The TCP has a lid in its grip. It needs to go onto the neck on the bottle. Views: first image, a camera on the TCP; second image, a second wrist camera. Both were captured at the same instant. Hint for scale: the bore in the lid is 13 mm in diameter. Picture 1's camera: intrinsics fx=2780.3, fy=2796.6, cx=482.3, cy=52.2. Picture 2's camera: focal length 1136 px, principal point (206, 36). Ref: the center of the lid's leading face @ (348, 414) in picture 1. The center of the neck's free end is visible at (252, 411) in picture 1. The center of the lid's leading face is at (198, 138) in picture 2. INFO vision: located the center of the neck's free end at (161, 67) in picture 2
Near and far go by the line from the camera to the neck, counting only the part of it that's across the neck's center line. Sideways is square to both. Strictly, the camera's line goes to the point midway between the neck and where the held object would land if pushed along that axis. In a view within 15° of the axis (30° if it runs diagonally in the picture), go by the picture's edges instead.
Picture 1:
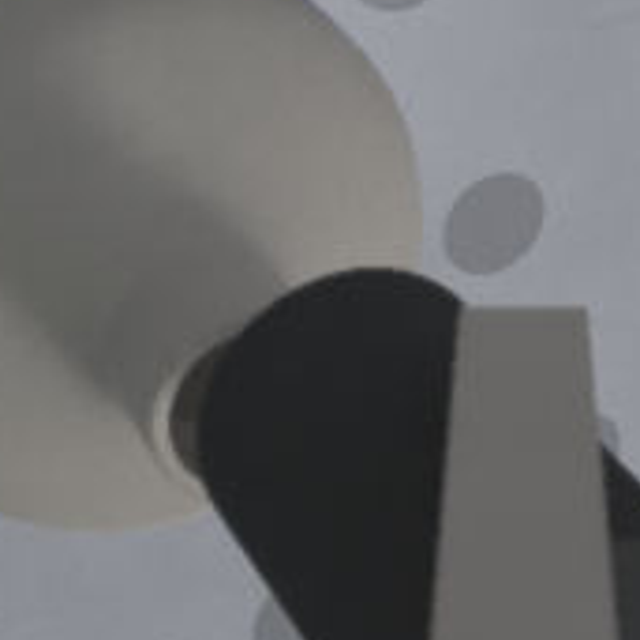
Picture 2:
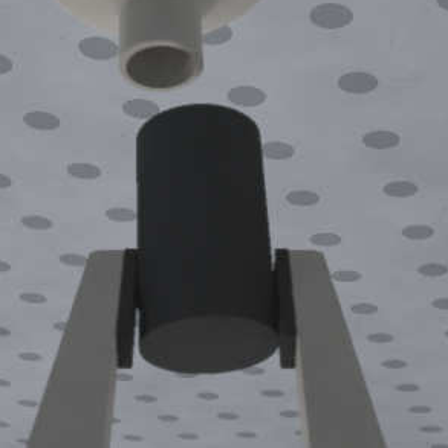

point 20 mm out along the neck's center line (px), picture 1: (376, 582)
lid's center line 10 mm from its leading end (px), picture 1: (418, 500)
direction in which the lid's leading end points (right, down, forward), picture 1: [-0.40, -0.32, 0.86]
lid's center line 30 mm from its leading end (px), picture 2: (209, 340)
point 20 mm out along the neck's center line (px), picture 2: (163, 185)
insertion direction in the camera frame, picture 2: [-0.04, -0.77, 0.63]
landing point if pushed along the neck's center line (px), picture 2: (195, 74)
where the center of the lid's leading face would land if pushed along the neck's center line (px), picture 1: (279, 327)

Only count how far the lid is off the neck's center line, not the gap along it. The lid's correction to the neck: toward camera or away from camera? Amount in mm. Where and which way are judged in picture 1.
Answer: Away from camera, 3.4 mm.

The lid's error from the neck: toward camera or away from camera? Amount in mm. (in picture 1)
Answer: Toward camera, 3.4 mm.

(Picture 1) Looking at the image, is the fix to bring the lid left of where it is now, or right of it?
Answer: The fix is to bring it left.

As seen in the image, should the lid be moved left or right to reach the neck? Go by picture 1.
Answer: Left

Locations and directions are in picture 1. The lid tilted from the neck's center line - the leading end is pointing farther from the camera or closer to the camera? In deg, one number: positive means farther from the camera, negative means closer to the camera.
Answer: 0

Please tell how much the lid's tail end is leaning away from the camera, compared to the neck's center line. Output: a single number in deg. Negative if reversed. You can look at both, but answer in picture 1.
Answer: 0
